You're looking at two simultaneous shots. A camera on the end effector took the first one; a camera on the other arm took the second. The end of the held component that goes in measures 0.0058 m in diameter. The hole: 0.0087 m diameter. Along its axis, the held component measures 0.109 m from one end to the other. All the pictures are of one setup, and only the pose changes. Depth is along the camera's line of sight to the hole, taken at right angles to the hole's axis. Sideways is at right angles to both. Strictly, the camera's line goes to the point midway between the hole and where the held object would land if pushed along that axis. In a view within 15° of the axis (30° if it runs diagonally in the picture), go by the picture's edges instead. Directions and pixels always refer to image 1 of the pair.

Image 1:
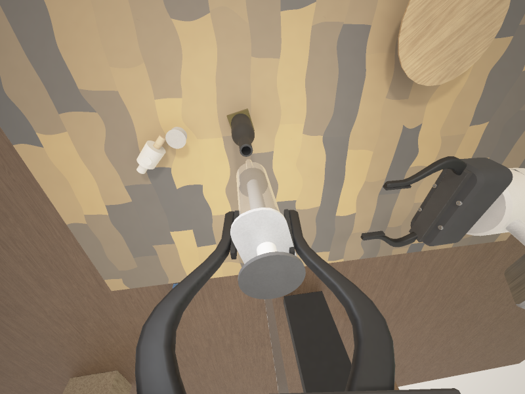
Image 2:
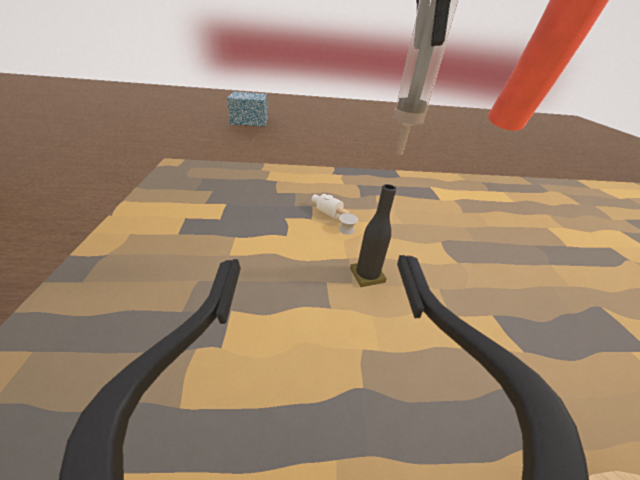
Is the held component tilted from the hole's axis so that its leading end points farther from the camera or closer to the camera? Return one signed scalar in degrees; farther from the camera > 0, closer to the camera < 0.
0
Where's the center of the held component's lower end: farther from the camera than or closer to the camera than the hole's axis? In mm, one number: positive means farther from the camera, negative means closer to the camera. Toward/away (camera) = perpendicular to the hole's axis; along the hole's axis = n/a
-1
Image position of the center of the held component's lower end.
x=248, y=161
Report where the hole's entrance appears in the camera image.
x=246, y=150
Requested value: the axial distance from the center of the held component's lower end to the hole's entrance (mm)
28 mm

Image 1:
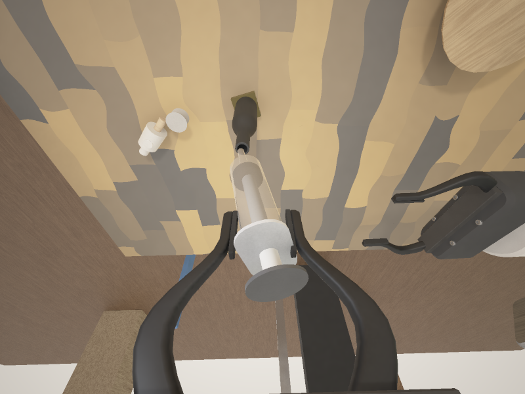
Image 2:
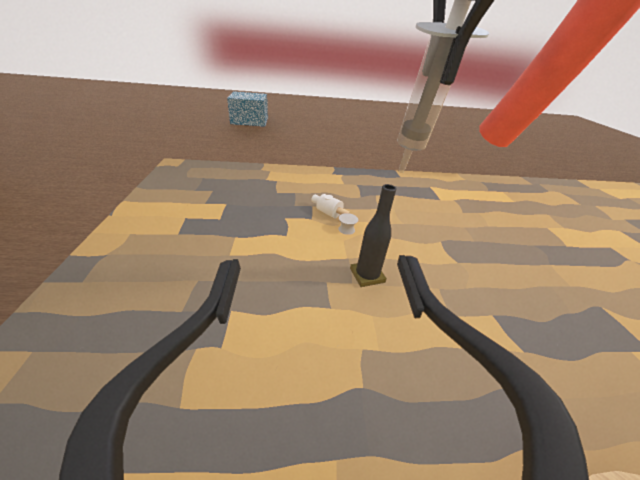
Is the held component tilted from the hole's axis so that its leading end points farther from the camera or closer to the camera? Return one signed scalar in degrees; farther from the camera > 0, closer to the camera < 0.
2
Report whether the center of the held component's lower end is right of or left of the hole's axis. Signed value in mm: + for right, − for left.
-1
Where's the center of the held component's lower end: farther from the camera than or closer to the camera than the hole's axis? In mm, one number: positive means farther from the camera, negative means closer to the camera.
-6
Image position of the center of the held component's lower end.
x=240, y=151
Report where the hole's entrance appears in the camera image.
x=242, y=149
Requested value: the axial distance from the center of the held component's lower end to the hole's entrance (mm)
14 mm

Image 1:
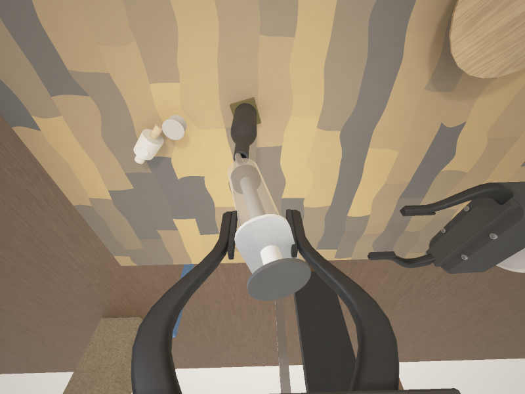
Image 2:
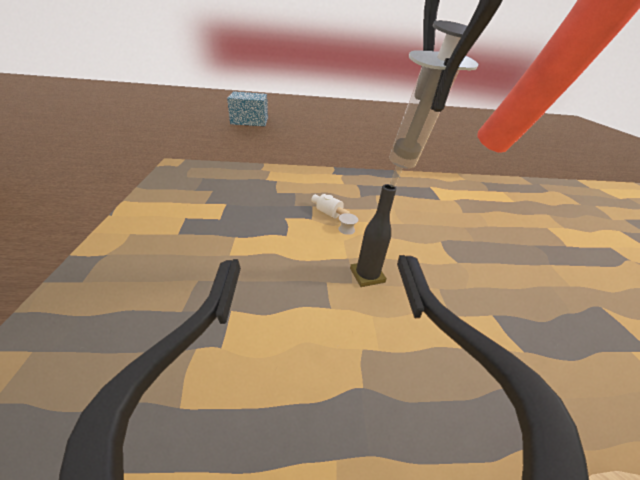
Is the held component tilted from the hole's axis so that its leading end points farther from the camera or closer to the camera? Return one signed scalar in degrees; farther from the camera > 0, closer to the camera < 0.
5
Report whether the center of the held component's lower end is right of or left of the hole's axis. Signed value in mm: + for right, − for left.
-3
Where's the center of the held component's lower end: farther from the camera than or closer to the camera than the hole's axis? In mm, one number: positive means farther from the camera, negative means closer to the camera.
-2
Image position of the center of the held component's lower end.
x=237, y=155
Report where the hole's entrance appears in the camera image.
x=241, y=158
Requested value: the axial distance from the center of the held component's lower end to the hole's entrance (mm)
1 mm

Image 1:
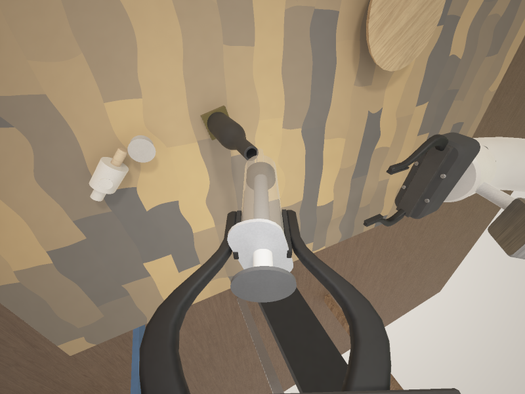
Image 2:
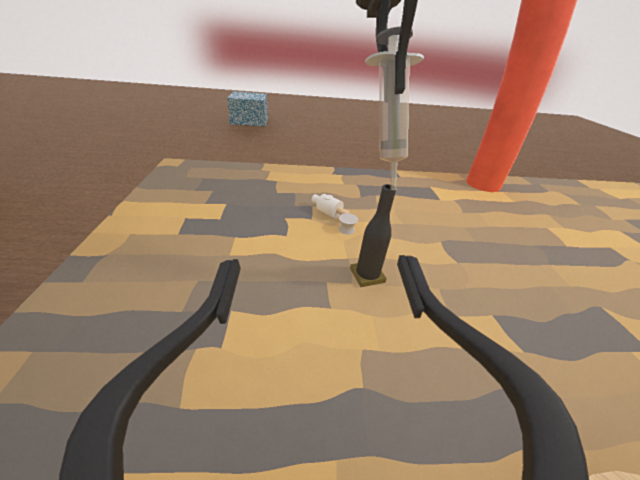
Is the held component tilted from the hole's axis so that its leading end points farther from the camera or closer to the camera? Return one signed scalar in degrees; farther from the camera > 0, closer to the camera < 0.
12
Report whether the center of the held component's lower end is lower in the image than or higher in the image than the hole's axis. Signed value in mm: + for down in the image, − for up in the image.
-6
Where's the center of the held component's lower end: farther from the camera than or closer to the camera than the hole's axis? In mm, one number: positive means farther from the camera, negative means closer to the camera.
4
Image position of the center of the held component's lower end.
x=260, y=151
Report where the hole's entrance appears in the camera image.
x=251, y=153
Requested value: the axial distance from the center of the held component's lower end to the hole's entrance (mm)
1 mm

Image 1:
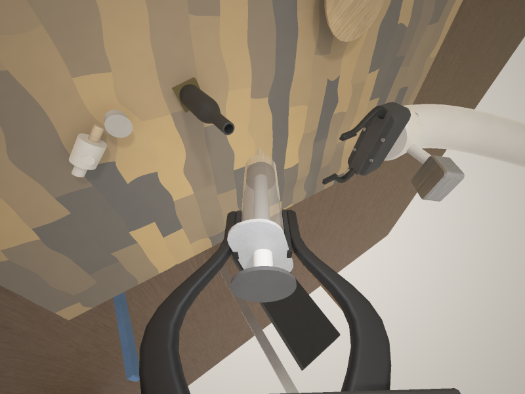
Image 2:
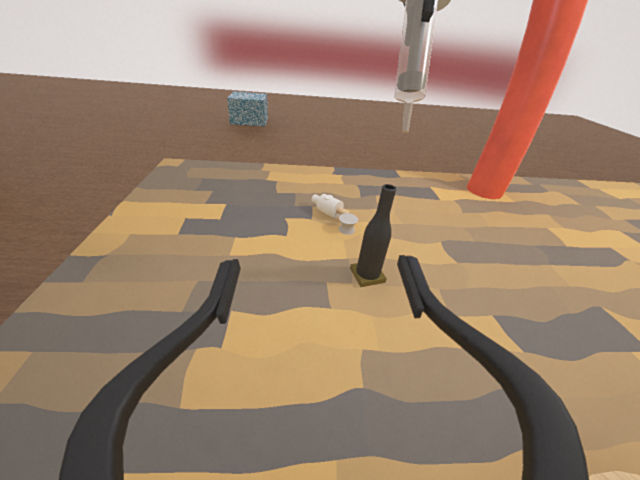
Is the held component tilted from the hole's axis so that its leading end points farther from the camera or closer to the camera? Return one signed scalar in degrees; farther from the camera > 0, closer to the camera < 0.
25
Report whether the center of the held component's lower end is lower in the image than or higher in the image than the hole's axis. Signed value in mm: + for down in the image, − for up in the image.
-3
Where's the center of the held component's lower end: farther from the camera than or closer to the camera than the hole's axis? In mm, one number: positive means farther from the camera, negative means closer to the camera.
2
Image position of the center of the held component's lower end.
x=260, y=151
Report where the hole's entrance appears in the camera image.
x=228, y=128
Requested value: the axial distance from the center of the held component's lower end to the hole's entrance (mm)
46 mm

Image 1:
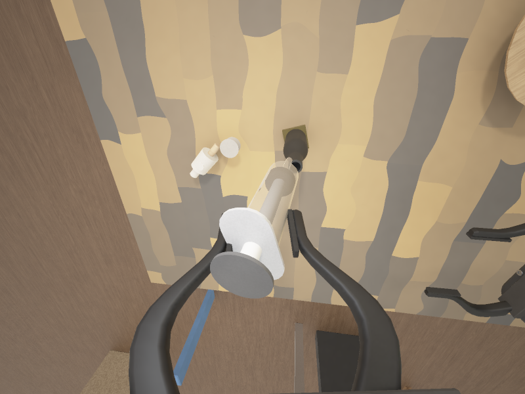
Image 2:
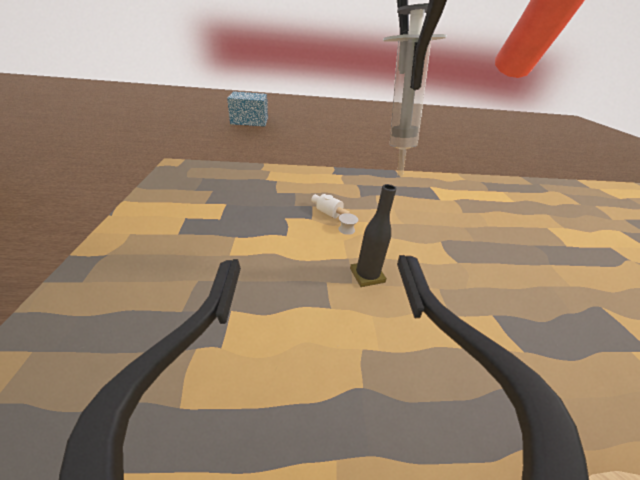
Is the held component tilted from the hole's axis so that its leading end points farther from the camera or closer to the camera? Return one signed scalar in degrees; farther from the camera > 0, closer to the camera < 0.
-6
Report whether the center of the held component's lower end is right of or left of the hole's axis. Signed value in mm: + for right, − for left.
-5
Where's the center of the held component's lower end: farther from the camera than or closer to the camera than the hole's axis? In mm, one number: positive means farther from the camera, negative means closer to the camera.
-8
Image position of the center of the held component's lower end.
x=289, y=160
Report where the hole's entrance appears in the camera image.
x=295, y=166
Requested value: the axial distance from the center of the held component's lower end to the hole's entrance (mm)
8 mm
